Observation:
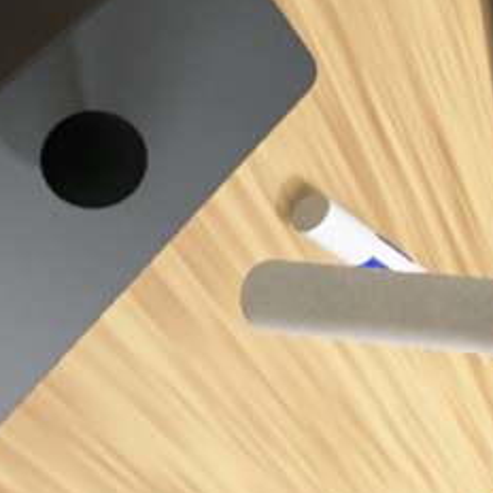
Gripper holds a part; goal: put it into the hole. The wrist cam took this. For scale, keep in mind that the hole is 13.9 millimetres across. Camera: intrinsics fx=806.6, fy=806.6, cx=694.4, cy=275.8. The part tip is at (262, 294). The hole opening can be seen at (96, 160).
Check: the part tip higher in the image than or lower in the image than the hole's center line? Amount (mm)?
Lower, 9.8 mm
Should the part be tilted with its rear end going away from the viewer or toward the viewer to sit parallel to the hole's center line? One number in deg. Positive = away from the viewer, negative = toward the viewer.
-12
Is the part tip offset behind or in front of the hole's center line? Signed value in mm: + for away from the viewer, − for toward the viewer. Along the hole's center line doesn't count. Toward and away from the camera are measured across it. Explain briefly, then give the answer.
Leading end at (262, 294), hole at (96, 160)
Gap along the axis ≈ 26.9 mm
Pushed straight in, it lands at (136, 247)
Its miss has a component of 73.0 px away from the viewer
Scale that way ≈ 7.11 px/mm
Offset = 73.0 / 7.11 = 10.3 mm
Final answer: 10.3
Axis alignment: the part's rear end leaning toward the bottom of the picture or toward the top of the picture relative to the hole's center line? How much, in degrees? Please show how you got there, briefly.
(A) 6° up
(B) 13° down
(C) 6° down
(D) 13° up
Leading end at (262, 294)
30 mm back along its center line: (472, 314)
If it were straight, that would be at (434, 358)
The difference has a component of 53.5 px toward the top of the picture
At about 8.01 px/mm, that's 53.5 / 8.01 = 6.7 mm
Its rear end leans asin(6.7 / 30) = 13° that way, so its leading end points toward the bottom of the picture
Final answer: D
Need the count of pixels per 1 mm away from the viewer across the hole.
7.6
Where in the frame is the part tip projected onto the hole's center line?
(229, 202)
